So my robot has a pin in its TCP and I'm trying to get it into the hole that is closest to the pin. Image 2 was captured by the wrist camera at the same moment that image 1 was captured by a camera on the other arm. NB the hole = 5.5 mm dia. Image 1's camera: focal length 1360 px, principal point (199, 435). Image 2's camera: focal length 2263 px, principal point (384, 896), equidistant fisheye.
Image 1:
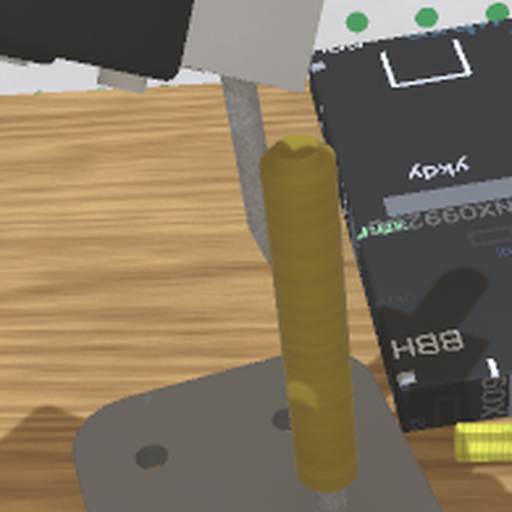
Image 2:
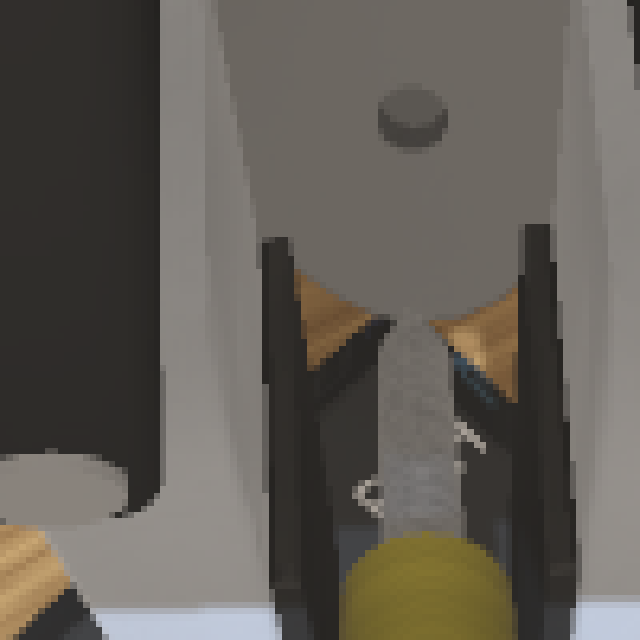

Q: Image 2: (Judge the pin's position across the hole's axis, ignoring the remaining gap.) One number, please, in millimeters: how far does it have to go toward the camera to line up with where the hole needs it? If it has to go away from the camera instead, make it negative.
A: +1.1 mm

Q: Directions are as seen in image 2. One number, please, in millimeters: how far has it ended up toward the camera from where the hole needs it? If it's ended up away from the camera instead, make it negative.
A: -1.1 mm

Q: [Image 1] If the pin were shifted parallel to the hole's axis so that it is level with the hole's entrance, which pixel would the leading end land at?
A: (288, 412)

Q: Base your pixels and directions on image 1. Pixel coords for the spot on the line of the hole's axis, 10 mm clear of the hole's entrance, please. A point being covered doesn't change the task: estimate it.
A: (283, 375)

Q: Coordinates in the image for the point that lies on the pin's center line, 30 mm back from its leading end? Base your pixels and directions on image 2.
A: (423, 556)

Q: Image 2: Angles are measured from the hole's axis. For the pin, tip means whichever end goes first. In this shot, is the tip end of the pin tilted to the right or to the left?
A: It's tilted to the left.

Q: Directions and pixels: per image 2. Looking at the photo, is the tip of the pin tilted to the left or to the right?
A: To the left.

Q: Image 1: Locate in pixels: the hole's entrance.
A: (288, 419)

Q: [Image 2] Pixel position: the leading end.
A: (410, 310)

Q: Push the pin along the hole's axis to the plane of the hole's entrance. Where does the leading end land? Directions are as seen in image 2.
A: (424, 133)

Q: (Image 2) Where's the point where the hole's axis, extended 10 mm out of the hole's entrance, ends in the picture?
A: (407, 167)

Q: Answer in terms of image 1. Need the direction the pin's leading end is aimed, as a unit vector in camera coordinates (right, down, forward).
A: [0.17, 0.71, 0.68]

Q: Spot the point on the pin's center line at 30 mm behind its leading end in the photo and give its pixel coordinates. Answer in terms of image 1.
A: (238, 82)

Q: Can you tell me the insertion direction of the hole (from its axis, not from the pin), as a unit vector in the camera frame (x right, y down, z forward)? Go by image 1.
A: [0.13, 0.69, 0.71]

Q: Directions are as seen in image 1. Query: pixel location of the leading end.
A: (270, 262)

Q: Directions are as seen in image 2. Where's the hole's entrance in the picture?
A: (412, 118)

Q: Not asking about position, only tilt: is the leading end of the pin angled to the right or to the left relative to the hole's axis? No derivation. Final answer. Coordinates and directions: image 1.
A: Right
